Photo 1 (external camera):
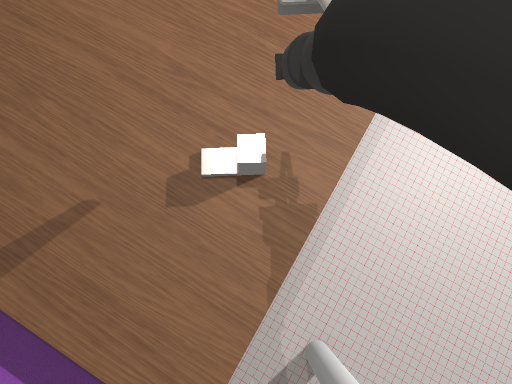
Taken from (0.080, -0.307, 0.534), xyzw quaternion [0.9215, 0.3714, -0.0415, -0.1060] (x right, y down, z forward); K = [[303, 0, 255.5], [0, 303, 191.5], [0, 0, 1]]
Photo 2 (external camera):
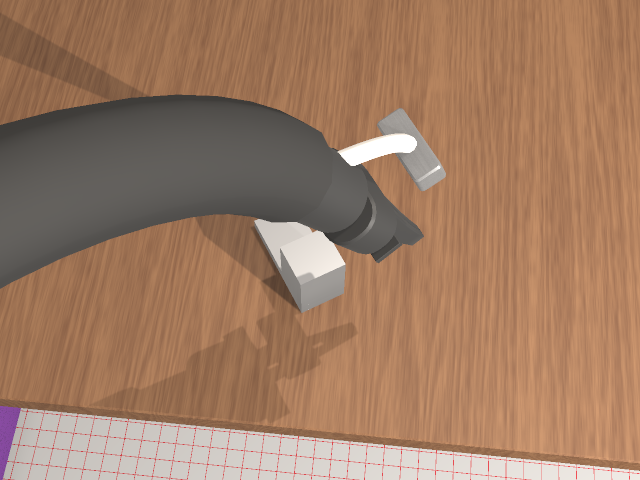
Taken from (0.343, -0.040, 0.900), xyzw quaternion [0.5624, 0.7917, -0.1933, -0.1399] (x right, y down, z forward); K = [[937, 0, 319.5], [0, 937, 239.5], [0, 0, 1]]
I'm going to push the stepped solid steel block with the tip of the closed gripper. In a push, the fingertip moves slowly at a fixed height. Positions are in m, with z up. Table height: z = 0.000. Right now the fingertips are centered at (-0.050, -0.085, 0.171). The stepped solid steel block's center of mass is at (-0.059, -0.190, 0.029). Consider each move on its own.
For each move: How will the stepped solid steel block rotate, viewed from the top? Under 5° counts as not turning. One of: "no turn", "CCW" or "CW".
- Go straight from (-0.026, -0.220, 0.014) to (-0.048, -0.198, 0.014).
no turn
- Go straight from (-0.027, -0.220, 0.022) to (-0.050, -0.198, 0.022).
no turn
